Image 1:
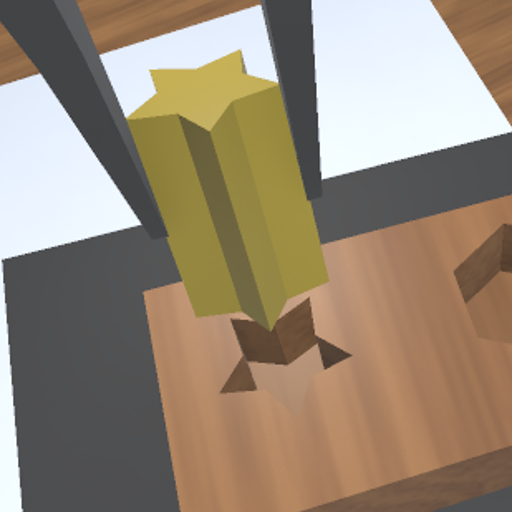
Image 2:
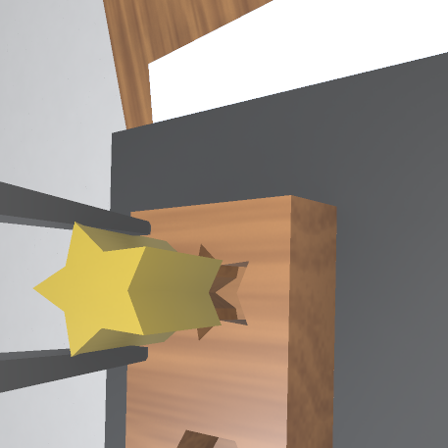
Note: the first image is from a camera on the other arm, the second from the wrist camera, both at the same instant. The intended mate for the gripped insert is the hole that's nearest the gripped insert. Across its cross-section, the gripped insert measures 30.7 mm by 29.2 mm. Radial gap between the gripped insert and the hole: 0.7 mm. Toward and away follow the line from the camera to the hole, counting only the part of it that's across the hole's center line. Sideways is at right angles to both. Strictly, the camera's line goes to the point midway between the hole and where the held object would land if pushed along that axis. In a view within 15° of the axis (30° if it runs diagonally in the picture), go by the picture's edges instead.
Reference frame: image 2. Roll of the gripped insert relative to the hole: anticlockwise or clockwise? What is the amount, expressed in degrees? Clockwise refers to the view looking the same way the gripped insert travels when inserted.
0°
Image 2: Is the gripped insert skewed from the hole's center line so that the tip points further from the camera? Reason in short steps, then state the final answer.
Tip at (180, 291)
50 mm back along its center line: (98, 289)
If it were straight, that would be at (47, 288)
The difference has a component of 42.4 px nearer to the camera
At about 2.75 px/mm, that's 42.4 / 2.75 = 15.4 mm
Its back end leans asin(15.4 / 50) = 18° that way, so its tip points further from the camera
So: Yes
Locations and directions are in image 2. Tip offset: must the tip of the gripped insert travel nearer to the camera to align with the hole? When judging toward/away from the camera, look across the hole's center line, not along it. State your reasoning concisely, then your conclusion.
Image 2: tip at (180, 291), hole at (212, 292)
Image 1: tip at (260, 285), hole at (281, 355)
Let g be the gap along the axis, d the offset away from image 2's camera, and s the offset downward in image 2
s ≈ 0.0 mm
In image 2 it looks 9.6 mm out along the axis: 0.6 g + 0.8 d = 9.6
In image 1 it looks 16.8 mm out along the axis: 0.47 g - 0.88 d - 0.06 s = 16.8
Solving: g = 24.2 mm, d = -6.2 mm
So: No
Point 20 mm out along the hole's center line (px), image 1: (269, 317)
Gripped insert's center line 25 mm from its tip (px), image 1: (234, 200)
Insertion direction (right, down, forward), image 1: [-0.01, 0.55, 0.84]
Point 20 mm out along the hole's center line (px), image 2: (174, 291)
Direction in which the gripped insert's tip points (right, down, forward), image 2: [0.45, 0.02, 0.89]
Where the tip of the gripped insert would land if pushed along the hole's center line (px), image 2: (227, 292)
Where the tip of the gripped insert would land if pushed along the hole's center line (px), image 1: (276, 334)
